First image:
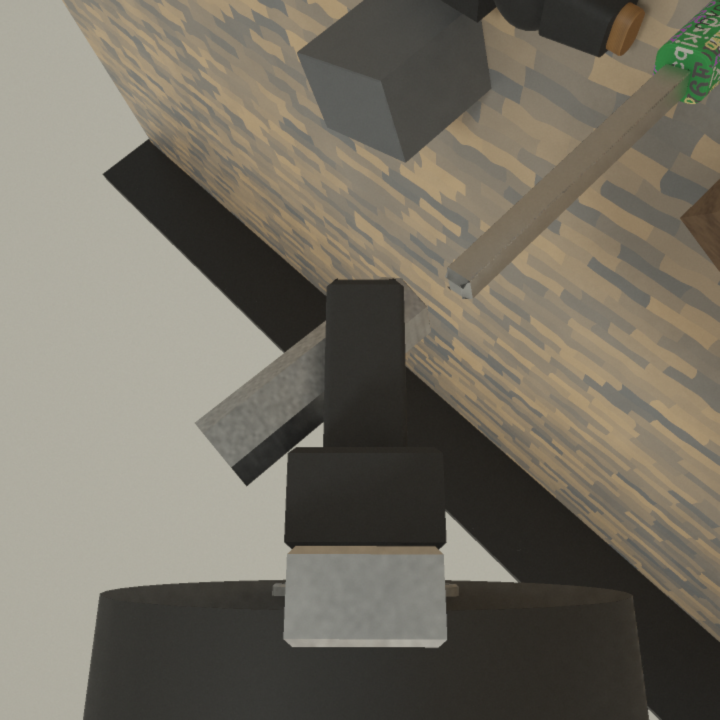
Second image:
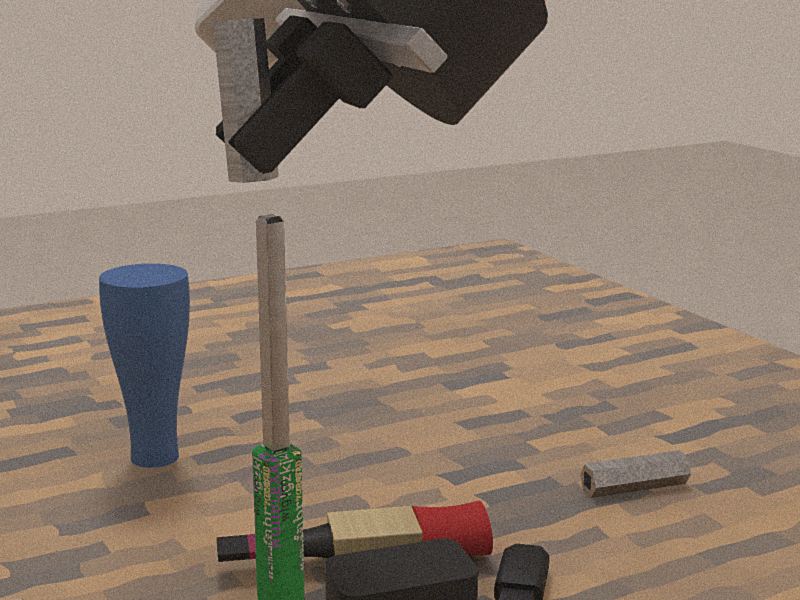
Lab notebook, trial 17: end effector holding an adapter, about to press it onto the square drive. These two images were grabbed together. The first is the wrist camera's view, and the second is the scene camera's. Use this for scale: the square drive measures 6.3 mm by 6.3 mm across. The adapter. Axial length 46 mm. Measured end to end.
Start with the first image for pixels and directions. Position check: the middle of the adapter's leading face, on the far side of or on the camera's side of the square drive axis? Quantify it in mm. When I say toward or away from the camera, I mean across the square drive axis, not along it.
2 mm to the camera's side

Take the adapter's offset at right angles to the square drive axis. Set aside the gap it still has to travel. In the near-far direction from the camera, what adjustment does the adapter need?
Move it farther from the camera.

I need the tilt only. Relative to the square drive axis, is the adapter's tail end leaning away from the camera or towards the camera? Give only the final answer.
towards

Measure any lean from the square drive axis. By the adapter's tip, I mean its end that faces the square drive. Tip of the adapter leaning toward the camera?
No
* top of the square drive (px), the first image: [454, 288]
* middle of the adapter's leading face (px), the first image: [407, 303]
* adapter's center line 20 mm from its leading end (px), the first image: [331, 364]
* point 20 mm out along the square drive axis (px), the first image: [386, 352]
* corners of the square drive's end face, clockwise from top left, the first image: [444, 274], [462, 286], [465, 301], [447, 289]
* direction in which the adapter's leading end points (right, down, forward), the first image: [0.74, -0.61, 0.28]
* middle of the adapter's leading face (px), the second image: [253, 179]
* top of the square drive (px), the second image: [269, 215]
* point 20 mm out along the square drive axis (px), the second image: [267, 149]
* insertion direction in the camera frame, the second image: [0.00, 0.95, 0.30]
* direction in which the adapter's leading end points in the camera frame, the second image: [0.07, 0.97, 0.22]
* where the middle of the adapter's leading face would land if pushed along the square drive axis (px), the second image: [255, 214]
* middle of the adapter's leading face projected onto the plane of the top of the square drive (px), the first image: [443, 269]
